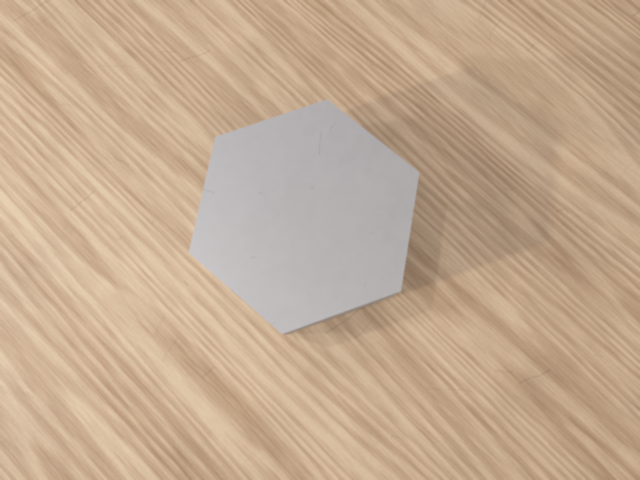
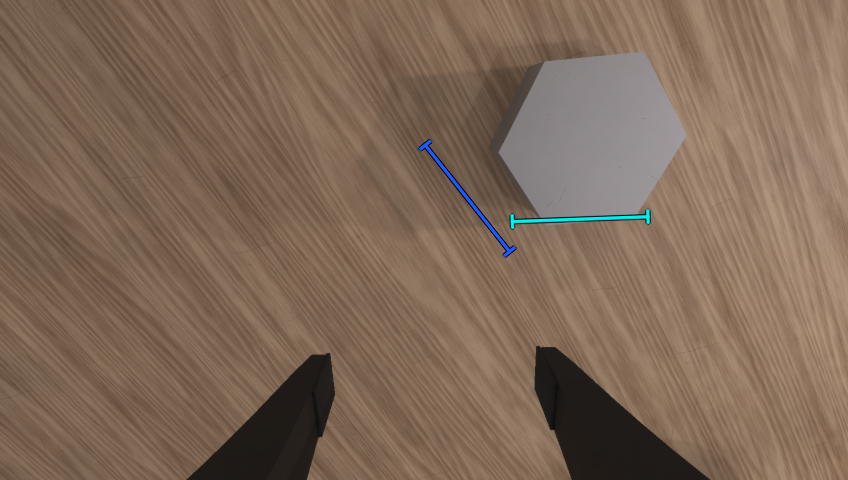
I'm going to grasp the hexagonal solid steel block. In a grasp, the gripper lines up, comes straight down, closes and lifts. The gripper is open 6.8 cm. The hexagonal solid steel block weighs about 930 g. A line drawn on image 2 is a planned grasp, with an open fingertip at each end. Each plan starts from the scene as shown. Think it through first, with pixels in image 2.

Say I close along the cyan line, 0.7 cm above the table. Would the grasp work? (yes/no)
Open fingertips: [512, 221] and [647, 216]
Way in: clear.
The fingers overlap it by 2.1 cm from their tips.
They meet a corner or a slope.
That's too steep for friction to hold.
Answer: no

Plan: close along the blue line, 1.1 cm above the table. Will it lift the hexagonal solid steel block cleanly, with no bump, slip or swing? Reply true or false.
Open fingertips: [425, 145] and [509, 251]
Way in: clear.
Between the pads: nothing. They close 1.3 cm to the side of it.
Answer: false
